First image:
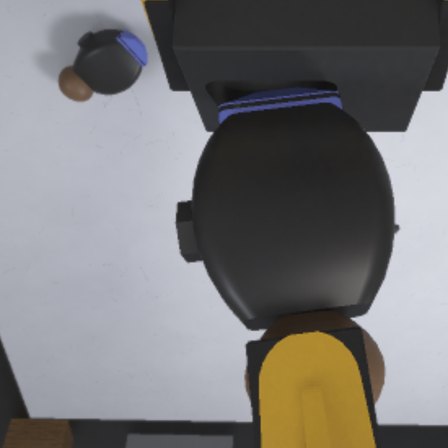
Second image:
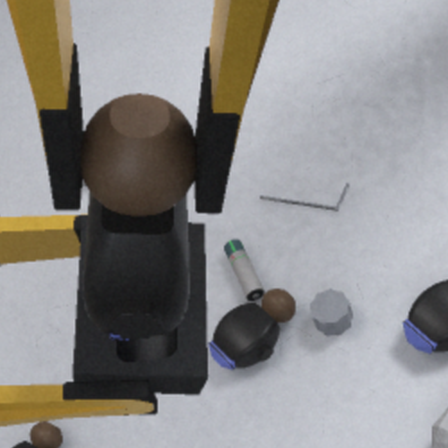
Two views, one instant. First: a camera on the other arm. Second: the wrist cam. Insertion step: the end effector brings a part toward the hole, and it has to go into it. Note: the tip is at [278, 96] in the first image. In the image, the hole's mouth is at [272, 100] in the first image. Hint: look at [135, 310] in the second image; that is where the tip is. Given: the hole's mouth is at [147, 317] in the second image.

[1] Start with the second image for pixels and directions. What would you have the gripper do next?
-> Swing the part's rear end 4 deg right and 7 deg towards the camera, pivoting on its tip. Shift the part 3.6 mm right. Then push it straight in.
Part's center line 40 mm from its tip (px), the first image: [302, 276]
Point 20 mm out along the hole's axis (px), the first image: [271, 185]
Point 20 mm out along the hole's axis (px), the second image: [153, 284]
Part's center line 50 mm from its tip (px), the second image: [138, 185]
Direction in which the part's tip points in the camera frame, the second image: [-0.02, 0.47, 0.88]
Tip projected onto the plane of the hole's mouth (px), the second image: [135, 312]
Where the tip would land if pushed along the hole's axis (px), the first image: [278, 92]

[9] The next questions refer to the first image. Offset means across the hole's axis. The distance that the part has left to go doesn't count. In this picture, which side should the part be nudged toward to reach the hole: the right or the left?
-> It should be nudged toward the left.
